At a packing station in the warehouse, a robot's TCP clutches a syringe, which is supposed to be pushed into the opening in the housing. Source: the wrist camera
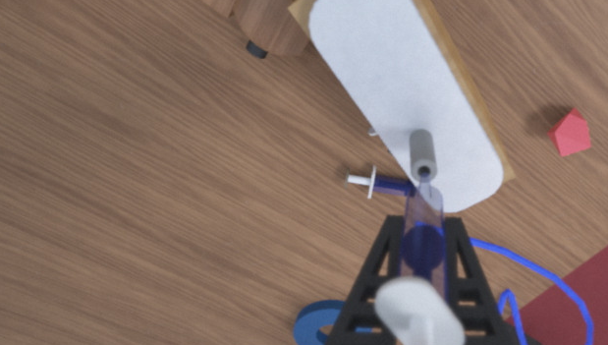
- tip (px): (425, 177)
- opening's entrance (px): (424, 171)
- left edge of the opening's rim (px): (417, 172)
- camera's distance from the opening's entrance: 14.7 cm
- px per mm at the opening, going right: 3.0
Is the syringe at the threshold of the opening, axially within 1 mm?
no
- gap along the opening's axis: 7.7 mm
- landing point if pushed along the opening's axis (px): (424, 165)
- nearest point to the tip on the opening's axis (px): (425, 184)
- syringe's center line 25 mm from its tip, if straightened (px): (429, 225)
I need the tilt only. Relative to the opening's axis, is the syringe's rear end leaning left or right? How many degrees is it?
3° left
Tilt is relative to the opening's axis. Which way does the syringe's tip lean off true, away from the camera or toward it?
Away
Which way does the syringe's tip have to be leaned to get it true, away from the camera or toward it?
Toward
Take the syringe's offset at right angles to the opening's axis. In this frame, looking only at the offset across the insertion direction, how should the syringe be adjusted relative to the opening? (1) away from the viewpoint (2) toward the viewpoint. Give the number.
1
